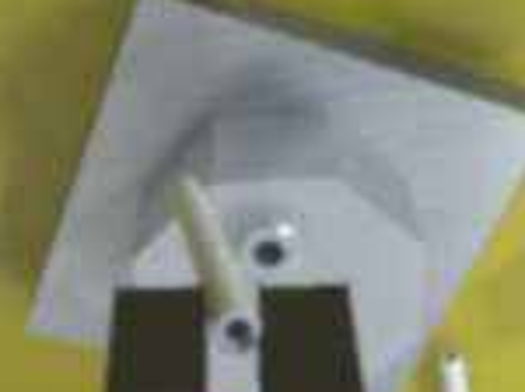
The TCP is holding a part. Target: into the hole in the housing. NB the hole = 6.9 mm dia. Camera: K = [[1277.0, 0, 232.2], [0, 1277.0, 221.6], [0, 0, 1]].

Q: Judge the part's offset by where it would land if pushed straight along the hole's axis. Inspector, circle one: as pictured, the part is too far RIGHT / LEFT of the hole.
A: Left
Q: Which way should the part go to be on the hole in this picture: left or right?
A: right
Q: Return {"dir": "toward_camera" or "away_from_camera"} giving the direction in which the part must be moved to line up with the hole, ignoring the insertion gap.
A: {"dir": "away_from_camera"}
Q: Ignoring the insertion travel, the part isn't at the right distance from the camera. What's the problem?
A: It's too close to the camera.
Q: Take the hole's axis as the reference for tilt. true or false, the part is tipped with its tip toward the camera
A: false
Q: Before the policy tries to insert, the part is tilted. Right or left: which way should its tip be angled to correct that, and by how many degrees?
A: Right, 6 degrees
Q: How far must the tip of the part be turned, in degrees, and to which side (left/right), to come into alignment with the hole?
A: 6 degrees, right
